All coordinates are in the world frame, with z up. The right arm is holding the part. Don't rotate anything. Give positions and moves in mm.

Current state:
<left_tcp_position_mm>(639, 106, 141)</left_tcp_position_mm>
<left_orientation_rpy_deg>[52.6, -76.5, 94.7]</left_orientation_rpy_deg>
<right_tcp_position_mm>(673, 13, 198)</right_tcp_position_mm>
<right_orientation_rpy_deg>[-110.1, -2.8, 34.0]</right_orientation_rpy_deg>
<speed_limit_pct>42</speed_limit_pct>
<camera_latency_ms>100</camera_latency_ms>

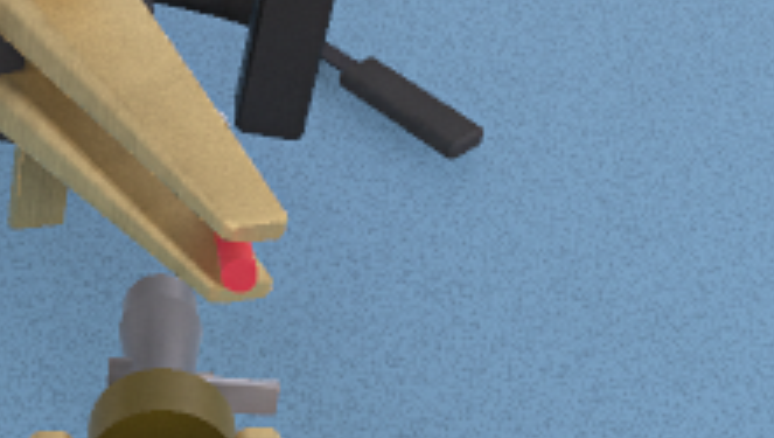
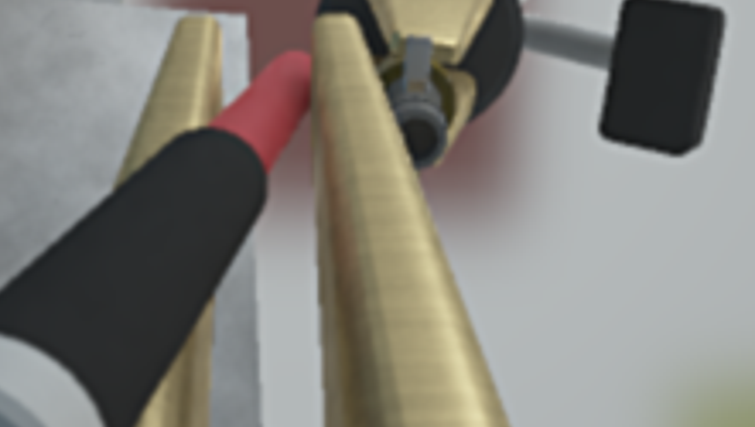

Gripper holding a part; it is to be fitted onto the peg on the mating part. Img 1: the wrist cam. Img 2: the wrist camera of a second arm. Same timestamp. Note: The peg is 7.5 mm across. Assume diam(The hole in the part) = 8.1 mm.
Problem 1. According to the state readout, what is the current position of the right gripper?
(673, 13, 198)
